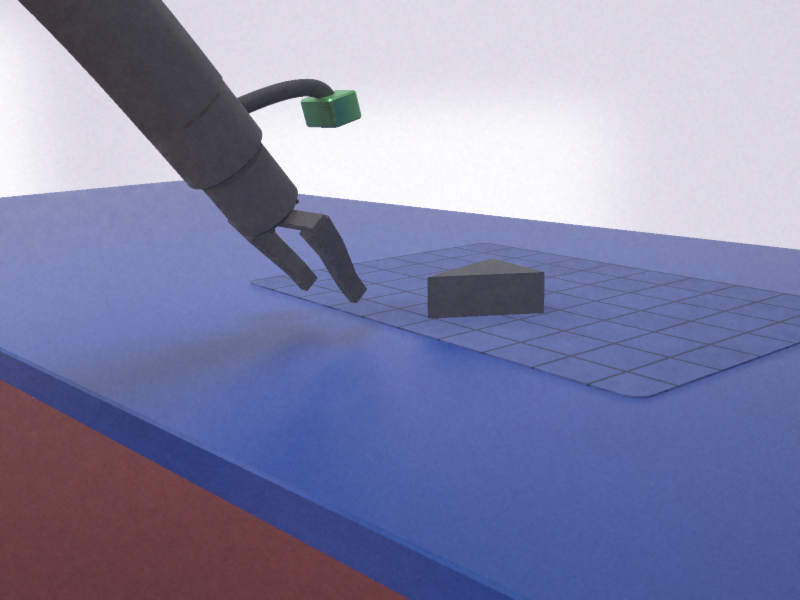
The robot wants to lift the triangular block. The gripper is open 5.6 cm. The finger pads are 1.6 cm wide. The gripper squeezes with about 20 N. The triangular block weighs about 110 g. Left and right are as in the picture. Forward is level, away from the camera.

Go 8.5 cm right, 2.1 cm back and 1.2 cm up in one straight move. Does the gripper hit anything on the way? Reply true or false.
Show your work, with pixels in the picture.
Path of the gripper's tip: (333, 289) to (434, 278)
Height above the table: 2.5 cm to 3.7 cm
Nothing is in the way.
Answer: false
